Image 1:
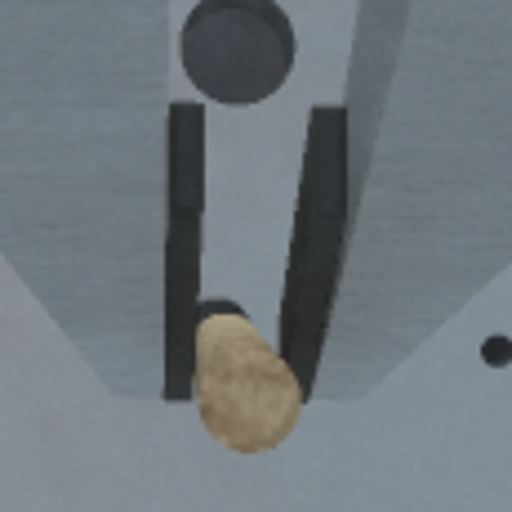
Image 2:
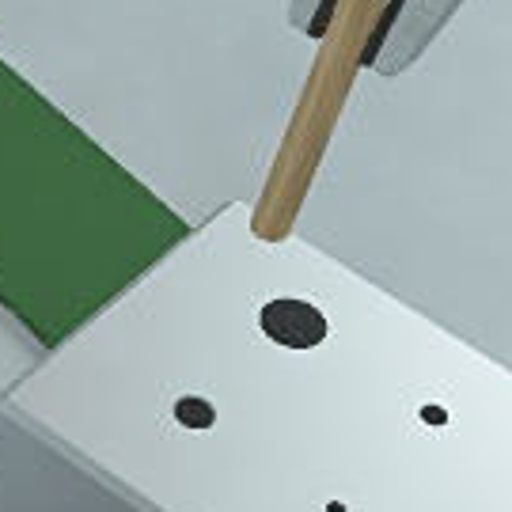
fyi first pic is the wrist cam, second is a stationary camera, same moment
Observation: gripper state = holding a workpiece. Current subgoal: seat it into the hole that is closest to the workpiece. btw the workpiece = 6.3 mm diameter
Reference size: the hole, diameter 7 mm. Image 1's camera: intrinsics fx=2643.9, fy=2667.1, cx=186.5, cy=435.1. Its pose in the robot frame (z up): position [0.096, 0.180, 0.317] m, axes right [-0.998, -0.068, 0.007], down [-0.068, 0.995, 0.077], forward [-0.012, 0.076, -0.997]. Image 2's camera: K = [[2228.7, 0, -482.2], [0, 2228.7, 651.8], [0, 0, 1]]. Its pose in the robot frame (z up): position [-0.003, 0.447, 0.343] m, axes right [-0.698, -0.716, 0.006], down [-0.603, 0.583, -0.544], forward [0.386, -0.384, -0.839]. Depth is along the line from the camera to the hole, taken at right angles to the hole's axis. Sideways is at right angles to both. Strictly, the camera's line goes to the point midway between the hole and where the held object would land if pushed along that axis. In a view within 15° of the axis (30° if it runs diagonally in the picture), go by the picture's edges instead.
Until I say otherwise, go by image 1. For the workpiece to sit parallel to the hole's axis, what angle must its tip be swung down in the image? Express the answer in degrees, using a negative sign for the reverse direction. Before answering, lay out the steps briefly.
Tip at x=225, y=349
50 mm back along its center line: x=241, y=382
If it were straight, that would be at x=241, y=382
The difference has a component of 0.5 px down in the image
At about 14.73 px/mm, that's 0.5 / 14.73 = 0.0 mm
Its back end leans asin(0.0 / 50) = 0° that way
Answer: 0
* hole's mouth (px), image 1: x=218, y=332
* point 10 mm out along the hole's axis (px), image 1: x=219, y=335
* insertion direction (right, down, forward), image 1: [-0.01, -0.08, 1.00]
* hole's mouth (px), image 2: x=194, y=412
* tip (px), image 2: x=268, y=230
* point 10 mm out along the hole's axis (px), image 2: x=210, y=374
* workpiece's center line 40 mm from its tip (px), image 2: x=349, y=32
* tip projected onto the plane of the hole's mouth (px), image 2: x=194, y=411
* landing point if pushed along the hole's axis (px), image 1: x=216, y=330
